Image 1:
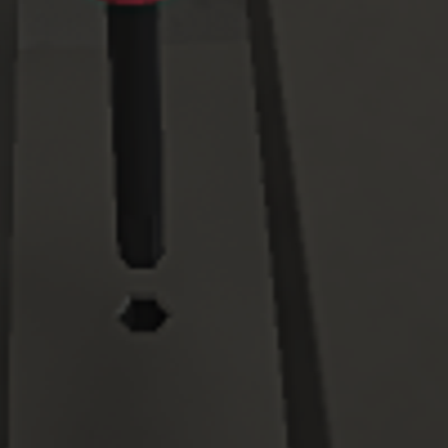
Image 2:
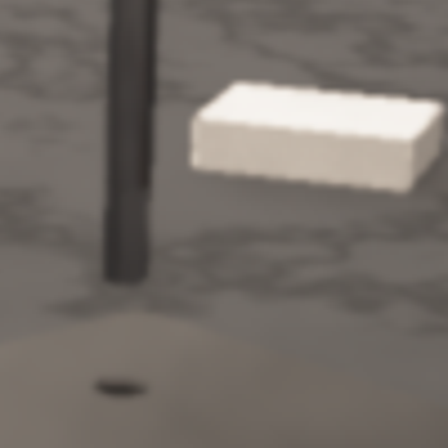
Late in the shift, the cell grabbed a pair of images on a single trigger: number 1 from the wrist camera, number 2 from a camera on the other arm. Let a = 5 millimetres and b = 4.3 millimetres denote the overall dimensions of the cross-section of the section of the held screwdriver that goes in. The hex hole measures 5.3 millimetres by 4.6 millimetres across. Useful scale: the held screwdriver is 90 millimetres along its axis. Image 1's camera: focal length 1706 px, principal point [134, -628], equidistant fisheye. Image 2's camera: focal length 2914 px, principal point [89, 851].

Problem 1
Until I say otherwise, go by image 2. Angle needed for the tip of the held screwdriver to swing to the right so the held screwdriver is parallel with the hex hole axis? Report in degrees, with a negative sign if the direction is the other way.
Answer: 0
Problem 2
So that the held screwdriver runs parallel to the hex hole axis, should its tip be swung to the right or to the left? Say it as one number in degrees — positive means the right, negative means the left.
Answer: 0
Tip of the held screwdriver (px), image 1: [141, 255]
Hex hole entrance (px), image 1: [143, 313]
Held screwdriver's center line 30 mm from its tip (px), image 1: [135, 73]
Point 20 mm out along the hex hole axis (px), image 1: [139, 208]
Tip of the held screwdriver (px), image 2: [125, 280]
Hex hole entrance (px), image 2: [121, 387]
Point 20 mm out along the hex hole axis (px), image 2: [128, 198]
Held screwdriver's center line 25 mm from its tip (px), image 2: [133, 33]
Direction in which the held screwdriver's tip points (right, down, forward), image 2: [-0.03, 0.89, 0.46]
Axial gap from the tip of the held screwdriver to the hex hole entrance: 11.5 mm
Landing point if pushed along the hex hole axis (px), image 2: [121, 387]
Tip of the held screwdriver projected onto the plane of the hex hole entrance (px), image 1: [143, 313]
